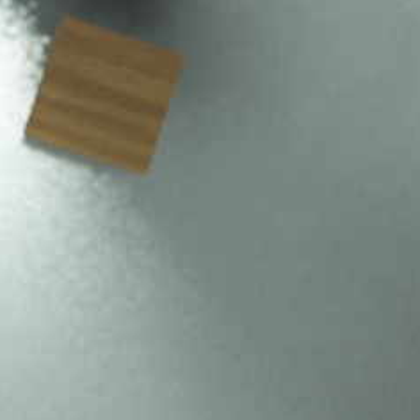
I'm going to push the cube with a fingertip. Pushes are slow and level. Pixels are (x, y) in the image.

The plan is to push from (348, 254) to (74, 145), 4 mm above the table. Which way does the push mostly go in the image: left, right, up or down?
left

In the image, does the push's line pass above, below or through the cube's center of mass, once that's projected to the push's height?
Below it

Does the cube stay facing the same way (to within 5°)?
No.
